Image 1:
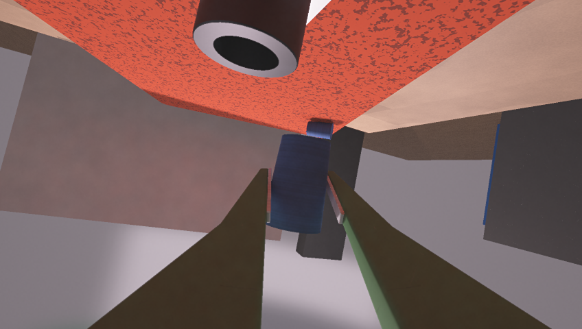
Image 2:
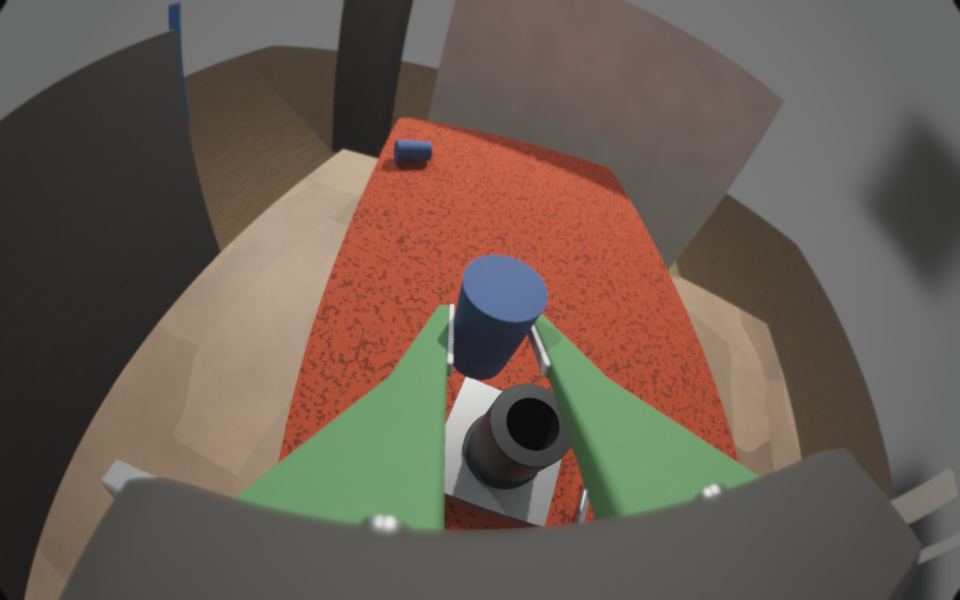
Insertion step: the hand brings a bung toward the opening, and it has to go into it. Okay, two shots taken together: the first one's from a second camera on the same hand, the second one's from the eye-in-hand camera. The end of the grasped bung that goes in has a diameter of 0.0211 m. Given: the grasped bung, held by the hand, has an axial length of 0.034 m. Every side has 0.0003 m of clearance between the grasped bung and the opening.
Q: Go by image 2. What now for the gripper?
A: Move the bung 27 mm right and 15 mm down in the image. Then slide it straight in.
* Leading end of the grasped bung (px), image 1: [306, 140]
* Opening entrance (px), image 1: [246, 55]
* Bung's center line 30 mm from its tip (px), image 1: [293, 216]
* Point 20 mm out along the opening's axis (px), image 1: [234, 113]
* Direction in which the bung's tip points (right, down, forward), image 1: [0.17, -0.98, 0.06]
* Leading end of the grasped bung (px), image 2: [477, 353]
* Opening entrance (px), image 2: [533, 423]
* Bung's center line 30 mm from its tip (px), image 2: [502, 294]
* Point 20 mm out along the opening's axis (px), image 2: [556, 402]
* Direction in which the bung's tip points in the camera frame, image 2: [-0.22, 0.63, 0.75]
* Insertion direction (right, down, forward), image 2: [-0.25, 0.63, 0.74]
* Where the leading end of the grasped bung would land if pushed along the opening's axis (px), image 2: [464, 382]
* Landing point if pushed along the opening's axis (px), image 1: [316, 88]
